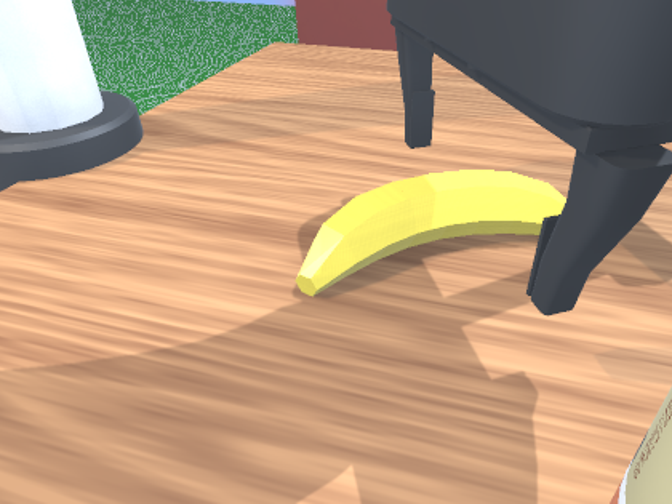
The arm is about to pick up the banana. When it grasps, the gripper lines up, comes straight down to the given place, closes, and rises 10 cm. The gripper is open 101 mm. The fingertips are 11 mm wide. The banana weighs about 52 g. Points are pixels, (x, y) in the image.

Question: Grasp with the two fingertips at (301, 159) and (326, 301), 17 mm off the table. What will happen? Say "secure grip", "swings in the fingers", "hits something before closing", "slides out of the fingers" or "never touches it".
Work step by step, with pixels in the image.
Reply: Way in: clear.
The fingers overlap it by 3 mm from their tips.
They meet a corner or a slope.
That's too steep for friction to hold.
Answer: slides out of the fingers
